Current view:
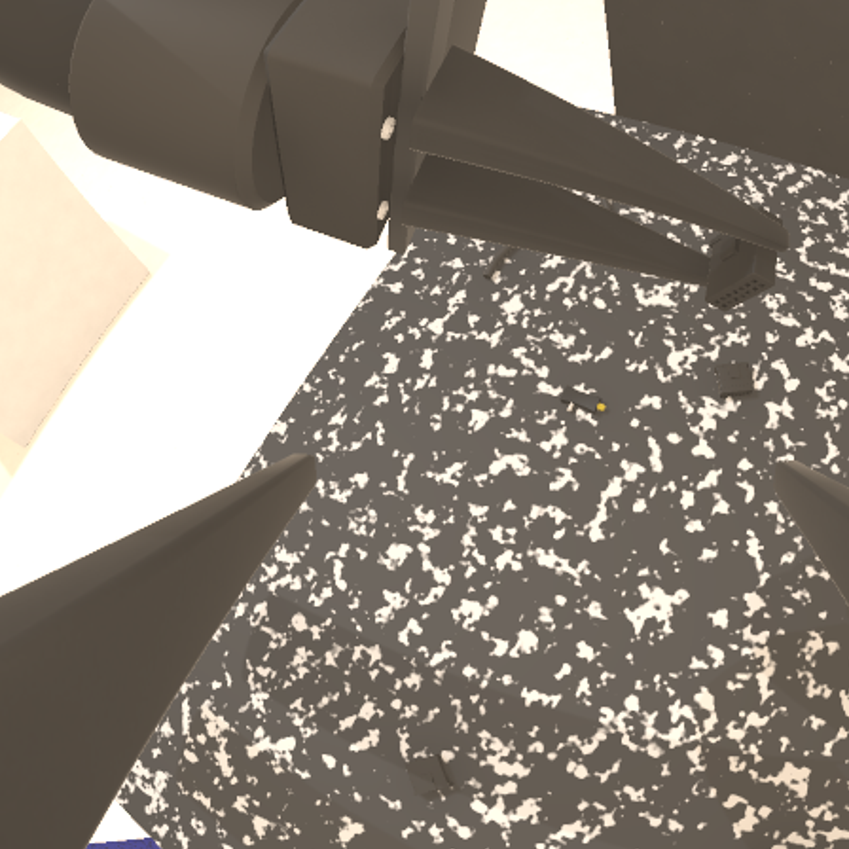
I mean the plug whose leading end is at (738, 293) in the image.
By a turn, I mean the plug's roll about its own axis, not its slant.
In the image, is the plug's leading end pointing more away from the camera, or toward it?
toward
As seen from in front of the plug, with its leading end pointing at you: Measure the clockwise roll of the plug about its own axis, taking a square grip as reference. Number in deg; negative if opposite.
11
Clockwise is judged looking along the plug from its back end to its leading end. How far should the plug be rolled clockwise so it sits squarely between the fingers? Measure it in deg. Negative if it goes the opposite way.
11
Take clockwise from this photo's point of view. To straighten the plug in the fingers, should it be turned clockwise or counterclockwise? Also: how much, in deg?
counterclockwise, 11 deg
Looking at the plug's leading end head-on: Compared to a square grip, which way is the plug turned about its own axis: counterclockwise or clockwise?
clockwise
